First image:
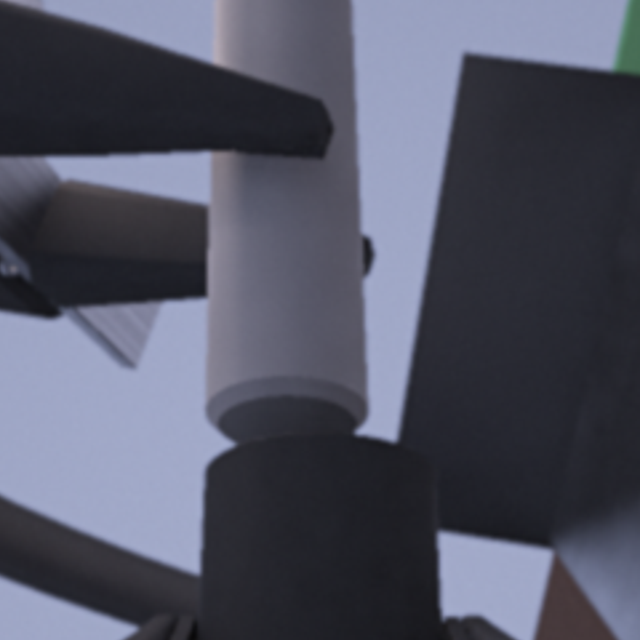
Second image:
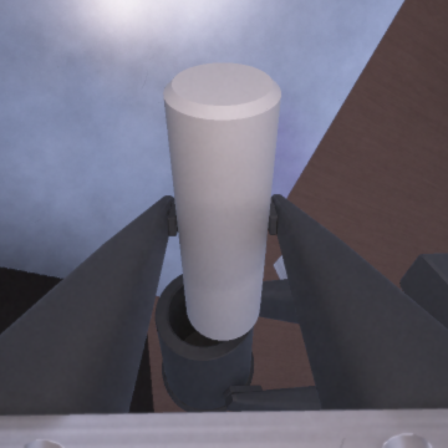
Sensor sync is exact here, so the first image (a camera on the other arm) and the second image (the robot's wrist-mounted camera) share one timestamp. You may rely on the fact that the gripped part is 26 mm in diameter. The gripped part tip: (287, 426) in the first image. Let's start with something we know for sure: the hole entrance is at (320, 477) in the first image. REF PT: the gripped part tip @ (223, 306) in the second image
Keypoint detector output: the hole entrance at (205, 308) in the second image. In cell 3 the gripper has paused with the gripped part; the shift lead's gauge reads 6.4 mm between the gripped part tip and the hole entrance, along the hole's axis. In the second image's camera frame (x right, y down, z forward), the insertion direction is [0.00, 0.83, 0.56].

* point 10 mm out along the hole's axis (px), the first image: (320, 420)
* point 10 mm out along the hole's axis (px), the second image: (204, 292)
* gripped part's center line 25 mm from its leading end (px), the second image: (223, 262)
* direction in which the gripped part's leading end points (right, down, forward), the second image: [0.00, 0.82, 0.58]
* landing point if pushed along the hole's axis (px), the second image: (223, 316)
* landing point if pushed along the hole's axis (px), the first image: (287, 464)
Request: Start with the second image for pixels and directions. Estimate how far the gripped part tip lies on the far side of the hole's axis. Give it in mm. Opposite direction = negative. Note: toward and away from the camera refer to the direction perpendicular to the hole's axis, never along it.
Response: -3.7
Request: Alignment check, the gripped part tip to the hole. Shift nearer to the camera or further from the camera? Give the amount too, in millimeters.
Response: 3.7 mm further
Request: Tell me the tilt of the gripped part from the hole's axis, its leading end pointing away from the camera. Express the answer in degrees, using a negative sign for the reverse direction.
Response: +1
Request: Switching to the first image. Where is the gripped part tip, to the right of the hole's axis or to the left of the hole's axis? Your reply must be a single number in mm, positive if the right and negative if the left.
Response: -5.3
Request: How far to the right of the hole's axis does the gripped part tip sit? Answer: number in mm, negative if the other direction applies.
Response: -5.3
